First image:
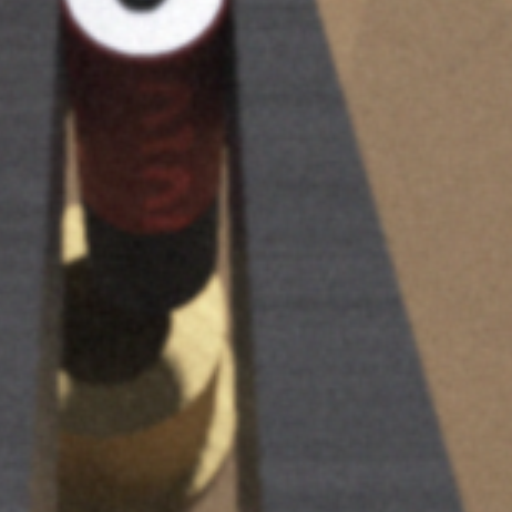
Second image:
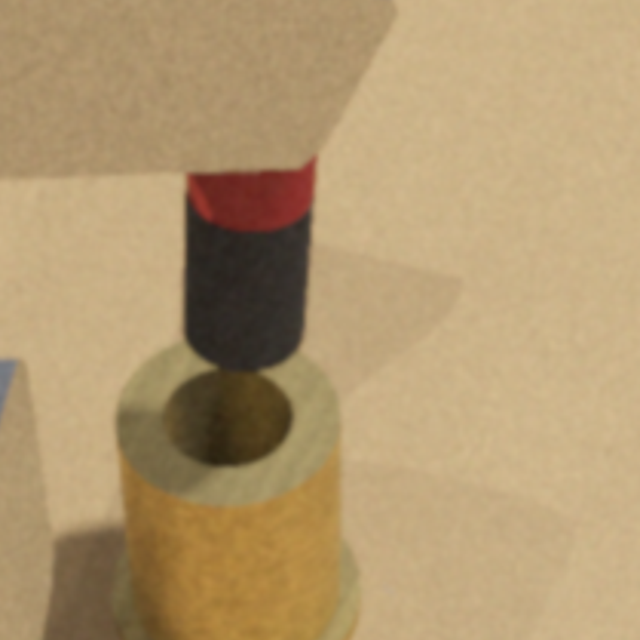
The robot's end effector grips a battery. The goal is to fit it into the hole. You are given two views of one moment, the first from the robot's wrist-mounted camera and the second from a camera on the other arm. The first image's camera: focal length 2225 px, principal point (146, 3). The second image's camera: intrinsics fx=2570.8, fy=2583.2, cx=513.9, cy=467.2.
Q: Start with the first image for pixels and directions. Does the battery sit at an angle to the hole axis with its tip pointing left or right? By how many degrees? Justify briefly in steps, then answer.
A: Tip at (152, 254)
30 mm back along its center line: (147, 84)
If it were straight, that would be at (151, 112)
The difference has a component of 3.4 px left
At about 15.04 px/mm, that's 3.4 / 15.04 = 0.2 mm
Its top leans asin(0.2 / 30) = 0° that way
Final answer: 0°
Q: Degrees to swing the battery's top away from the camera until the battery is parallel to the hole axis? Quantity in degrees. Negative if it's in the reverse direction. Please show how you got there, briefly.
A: Tip at (152, 254)
30 mm back along its center line: (147, 84)
If it were straight, that would be at (151, 112)
The difference has a component of 27.9 px away from the camera
At about 14.05 px/mm, that's 27.9 / 14.05 = 2.0 mm
Its top leans asin(2.0 / 30) = 4° that way, so its tip points towards the camera
Final answer: -4
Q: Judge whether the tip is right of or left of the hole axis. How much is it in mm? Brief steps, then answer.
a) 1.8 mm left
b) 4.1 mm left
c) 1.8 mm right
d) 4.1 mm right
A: Tip at (152, 254), hole at (104, 317)
Gap along the axis ≈ 15.9 mm
Pushed straight in, it lands at (152, 312)
Its miss has a component of 48.5 px right
Scale that way ≈ 11.77 px/mm
Offset = 48.5 / 11.77 = 4.1 mm
Final answer: d
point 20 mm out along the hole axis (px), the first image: (98, 242)
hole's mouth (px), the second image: (228, 416)
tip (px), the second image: (243, 330)
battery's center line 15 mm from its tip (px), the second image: (249, 202)
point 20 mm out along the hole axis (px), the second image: (220, 265)
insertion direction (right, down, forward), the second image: [-0.06, 0.63, 0.78]
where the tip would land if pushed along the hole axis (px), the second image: (248, 448)
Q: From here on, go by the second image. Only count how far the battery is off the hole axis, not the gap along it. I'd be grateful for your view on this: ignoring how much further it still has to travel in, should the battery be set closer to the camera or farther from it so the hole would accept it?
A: farther
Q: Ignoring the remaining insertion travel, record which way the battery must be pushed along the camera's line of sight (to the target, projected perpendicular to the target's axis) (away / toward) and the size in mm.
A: Away, 3.8 mm
